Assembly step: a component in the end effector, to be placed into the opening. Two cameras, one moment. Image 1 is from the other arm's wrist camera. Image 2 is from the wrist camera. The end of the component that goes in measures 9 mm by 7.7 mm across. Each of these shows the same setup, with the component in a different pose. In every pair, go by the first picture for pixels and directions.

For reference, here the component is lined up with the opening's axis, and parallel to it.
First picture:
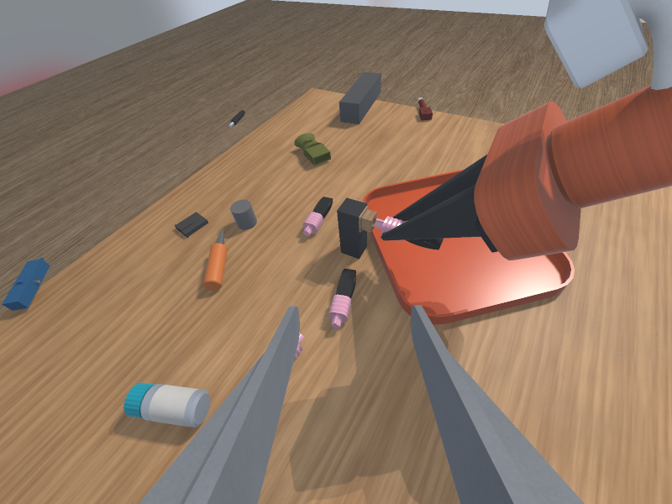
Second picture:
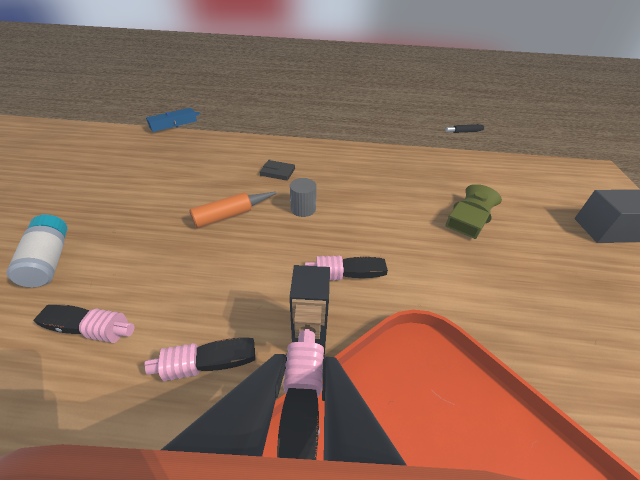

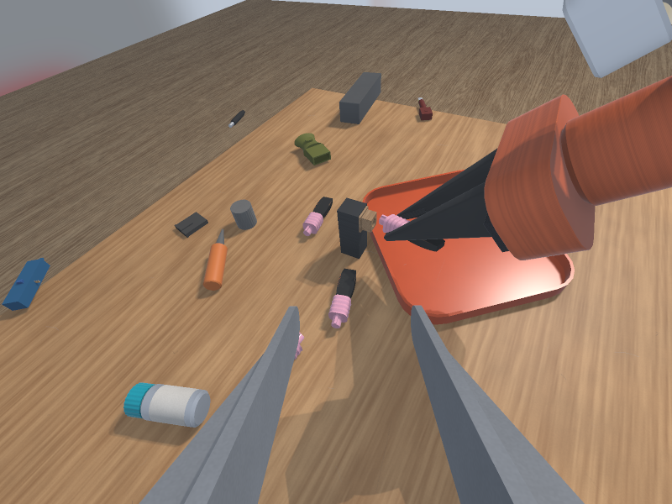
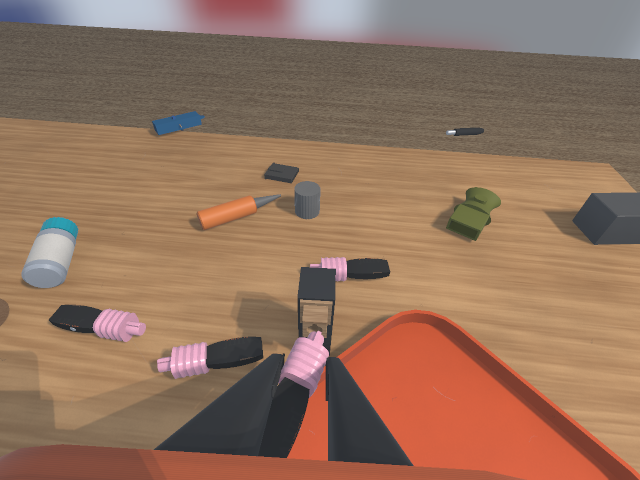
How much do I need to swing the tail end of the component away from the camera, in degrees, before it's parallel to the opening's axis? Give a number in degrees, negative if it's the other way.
17.2

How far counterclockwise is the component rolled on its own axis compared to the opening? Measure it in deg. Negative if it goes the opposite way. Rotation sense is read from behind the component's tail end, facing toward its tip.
-15.0

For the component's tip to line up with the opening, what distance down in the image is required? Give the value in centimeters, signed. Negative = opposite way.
0.40

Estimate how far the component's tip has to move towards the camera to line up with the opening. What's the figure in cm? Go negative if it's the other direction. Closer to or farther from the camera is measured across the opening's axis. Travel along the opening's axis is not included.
-0.23
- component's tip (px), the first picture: [381, 220]

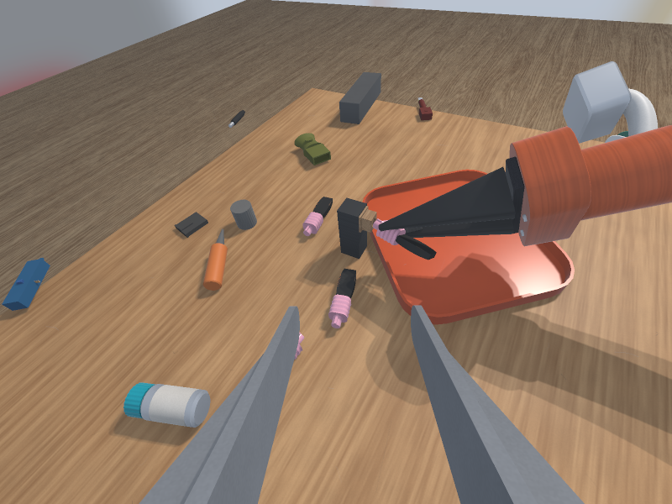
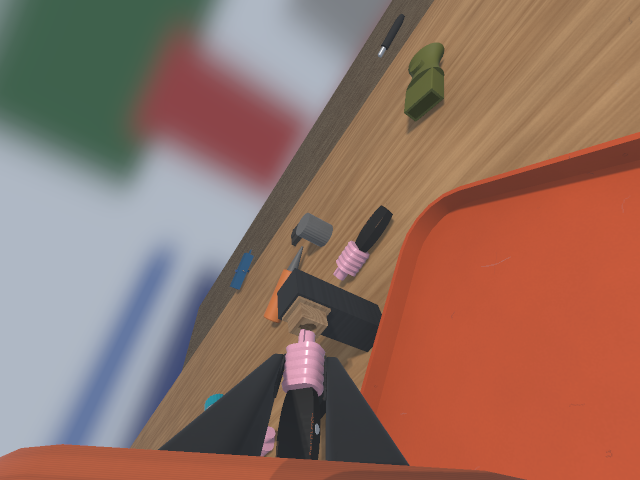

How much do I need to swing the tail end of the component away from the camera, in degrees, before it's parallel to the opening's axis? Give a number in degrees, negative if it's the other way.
12.4

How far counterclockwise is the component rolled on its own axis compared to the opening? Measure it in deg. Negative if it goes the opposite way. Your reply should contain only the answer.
-32.0

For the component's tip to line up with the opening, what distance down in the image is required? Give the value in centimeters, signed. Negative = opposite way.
-0.09

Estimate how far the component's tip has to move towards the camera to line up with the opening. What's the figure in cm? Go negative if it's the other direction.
-0.11
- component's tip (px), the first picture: [375, 223]

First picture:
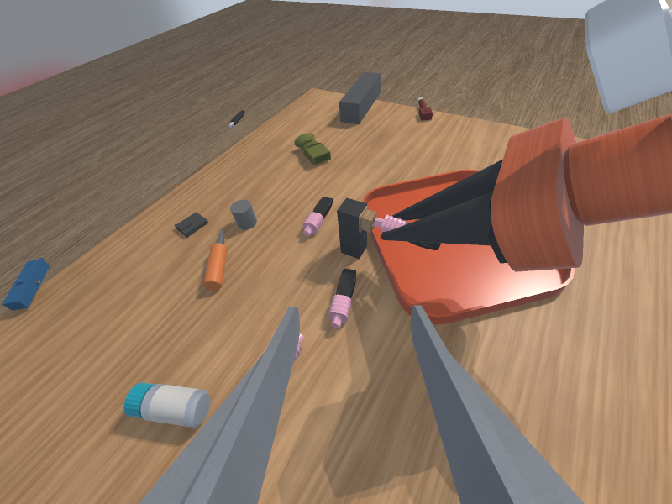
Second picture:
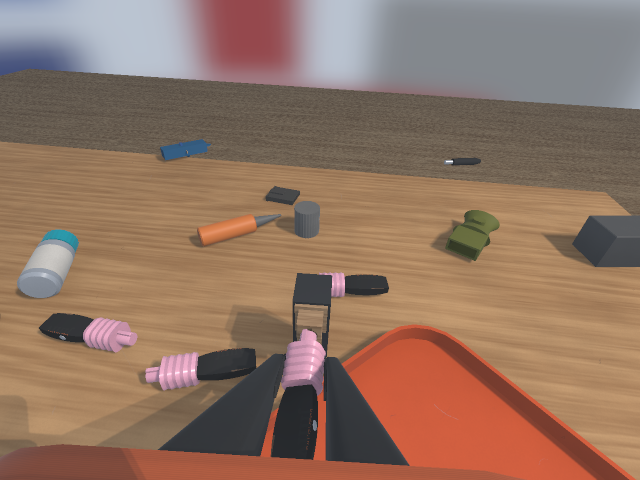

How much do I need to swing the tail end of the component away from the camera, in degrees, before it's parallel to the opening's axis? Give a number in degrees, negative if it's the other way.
0.3

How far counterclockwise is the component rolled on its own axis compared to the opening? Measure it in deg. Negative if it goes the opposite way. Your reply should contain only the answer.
22.2

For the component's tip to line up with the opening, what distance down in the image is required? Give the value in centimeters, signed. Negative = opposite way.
0.13

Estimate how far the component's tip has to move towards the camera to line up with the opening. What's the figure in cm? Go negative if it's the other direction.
-0.17
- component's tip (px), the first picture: [375, 221]
